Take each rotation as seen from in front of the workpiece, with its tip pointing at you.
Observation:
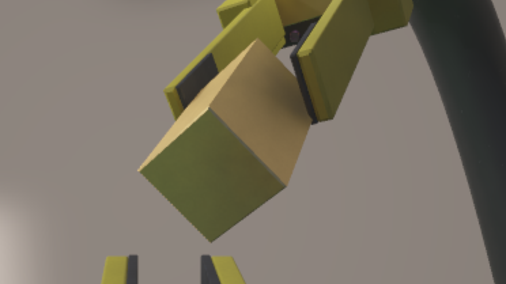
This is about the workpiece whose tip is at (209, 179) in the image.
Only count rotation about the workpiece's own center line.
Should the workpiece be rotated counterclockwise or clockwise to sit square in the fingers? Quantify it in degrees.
Clockwise, 26 deg
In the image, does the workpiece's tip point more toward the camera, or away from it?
Toward
